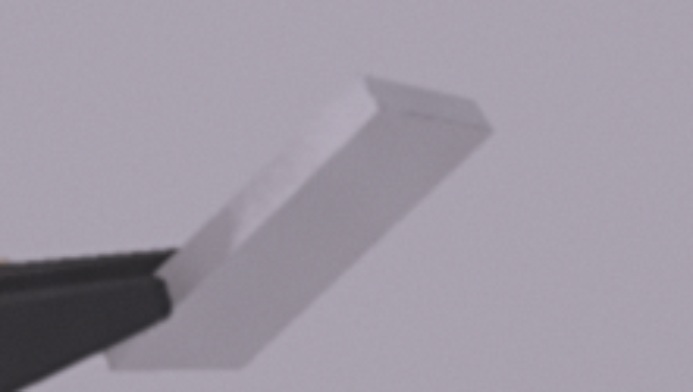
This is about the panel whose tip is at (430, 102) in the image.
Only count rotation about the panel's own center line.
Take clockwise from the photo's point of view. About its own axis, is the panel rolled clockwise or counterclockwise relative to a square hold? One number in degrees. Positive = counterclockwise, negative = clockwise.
-20
